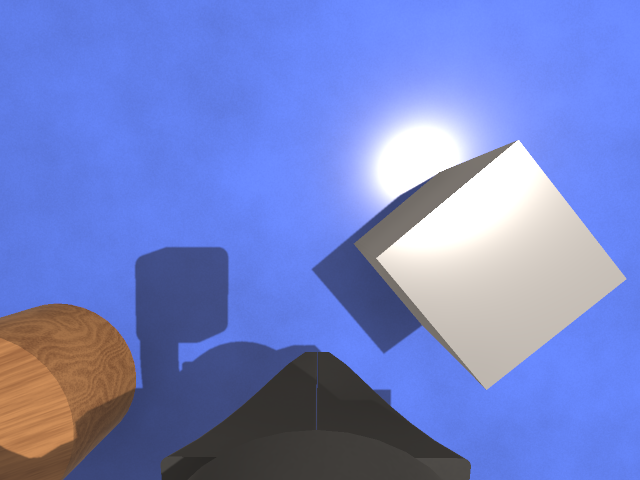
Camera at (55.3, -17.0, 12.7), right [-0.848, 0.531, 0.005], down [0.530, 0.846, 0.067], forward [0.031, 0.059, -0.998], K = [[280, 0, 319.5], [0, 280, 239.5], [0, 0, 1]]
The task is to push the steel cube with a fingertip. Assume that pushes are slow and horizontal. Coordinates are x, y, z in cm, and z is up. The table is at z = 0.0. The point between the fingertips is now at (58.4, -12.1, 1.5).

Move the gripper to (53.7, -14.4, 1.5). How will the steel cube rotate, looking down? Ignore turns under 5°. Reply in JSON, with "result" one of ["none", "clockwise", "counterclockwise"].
{"result": "clockwise"}

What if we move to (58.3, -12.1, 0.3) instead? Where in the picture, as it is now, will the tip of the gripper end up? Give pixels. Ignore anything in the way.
(318, 346)

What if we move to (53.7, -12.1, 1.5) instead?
(414, 302)

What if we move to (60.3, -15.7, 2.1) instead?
(226, 318)

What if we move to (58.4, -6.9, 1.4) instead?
(382, 459)
